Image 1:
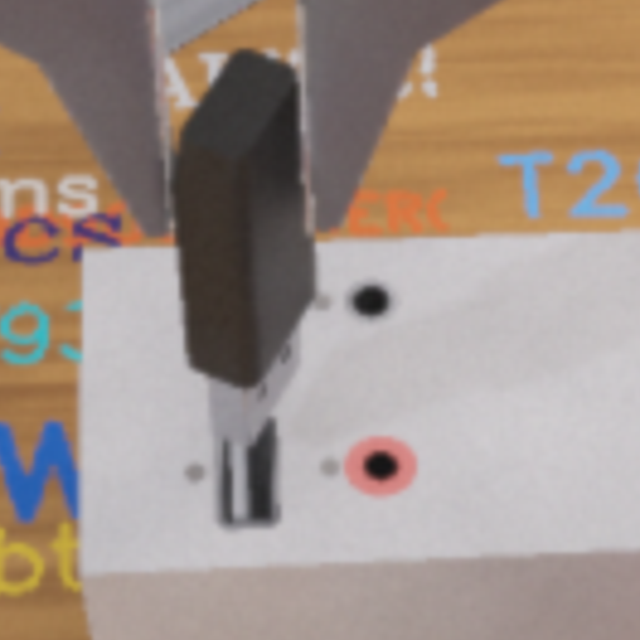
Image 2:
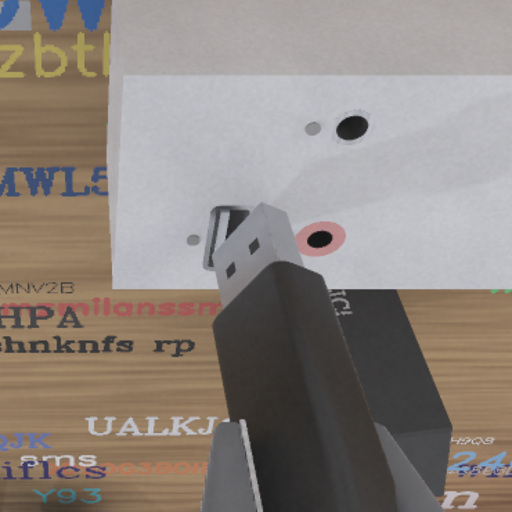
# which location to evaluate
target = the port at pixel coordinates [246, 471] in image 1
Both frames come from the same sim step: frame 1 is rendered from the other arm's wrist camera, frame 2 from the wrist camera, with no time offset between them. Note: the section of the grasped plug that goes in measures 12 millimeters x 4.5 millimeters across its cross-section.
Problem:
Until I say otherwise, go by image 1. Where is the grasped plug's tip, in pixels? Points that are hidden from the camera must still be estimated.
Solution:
[256, 398]

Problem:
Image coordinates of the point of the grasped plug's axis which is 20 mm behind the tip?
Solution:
[249, 276]

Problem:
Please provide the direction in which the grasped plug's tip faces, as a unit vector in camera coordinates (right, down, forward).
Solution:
[-0.07, 0.54, 0.84]

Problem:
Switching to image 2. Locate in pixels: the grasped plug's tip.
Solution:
[248, 233]

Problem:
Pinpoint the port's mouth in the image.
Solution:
[228, 239]

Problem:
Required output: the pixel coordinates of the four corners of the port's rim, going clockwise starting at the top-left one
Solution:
[216, 209], [250, 209], [238, 267], [207, 267]

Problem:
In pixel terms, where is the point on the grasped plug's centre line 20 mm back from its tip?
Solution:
[279, 352]

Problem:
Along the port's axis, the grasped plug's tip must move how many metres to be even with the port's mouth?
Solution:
0.0046 m

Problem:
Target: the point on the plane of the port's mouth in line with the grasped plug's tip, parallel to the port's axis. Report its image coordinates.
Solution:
[242, 210]

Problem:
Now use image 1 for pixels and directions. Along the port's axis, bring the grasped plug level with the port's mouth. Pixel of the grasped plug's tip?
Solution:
[258, 423]

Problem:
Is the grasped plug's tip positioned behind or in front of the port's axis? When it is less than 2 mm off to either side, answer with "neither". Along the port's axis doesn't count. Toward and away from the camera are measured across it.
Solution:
behind

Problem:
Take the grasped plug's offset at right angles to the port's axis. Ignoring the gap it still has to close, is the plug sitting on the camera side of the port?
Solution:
No

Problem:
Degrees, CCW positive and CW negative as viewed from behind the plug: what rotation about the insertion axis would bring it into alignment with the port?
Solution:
28°

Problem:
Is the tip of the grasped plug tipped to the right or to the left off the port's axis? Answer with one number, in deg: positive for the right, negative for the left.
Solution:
-1

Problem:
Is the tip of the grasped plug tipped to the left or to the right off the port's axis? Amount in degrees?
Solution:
1° left

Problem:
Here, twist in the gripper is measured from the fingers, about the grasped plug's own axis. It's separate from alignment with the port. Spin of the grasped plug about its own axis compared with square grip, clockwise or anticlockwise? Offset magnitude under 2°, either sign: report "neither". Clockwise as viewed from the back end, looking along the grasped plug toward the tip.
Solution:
clockwise
